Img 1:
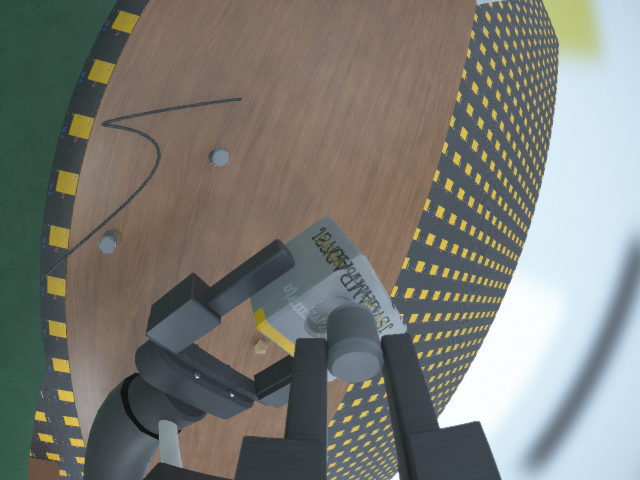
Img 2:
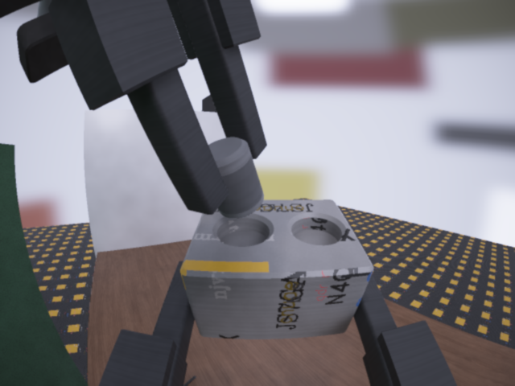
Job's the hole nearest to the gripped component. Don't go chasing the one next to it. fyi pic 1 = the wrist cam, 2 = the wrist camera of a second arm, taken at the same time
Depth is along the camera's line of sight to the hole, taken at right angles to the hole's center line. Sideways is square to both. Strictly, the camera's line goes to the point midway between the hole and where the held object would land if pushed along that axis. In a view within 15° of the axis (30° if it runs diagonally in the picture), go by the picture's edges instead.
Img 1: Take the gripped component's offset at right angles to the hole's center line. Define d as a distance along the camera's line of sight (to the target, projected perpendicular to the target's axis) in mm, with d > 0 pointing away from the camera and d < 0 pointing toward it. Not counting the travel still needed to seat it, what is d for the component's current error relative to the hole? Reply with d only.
-2.0

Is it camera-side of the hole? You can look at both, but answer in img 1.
Yes.

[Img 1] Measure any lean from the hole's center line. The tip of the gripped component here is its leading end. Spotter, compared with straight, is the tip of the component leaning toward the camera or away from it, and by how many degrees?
Away from the camera, 13°

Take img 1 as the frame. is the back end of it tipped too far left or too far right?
left

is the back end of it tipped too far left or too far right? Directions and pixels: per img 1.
left

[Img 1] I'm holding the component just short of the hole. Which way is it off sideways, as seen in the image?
Right.
